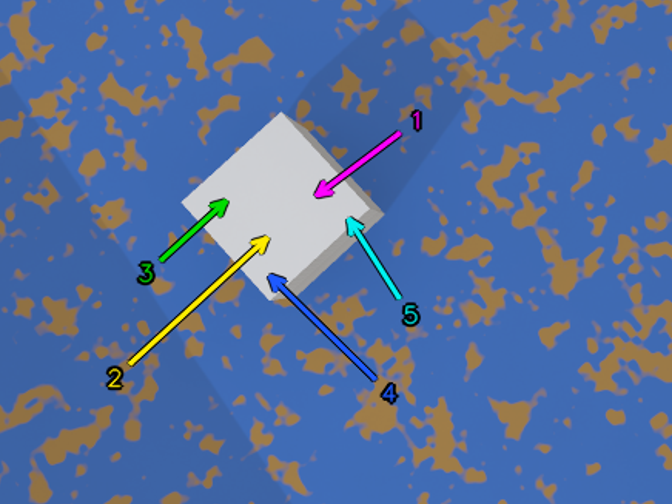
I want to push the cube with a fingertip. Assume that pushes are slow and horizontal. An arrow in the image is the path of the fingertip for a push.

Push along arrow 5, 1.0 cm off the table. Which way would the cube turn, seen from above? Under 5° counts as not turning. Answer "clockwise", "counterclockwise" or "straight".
counterclockwise
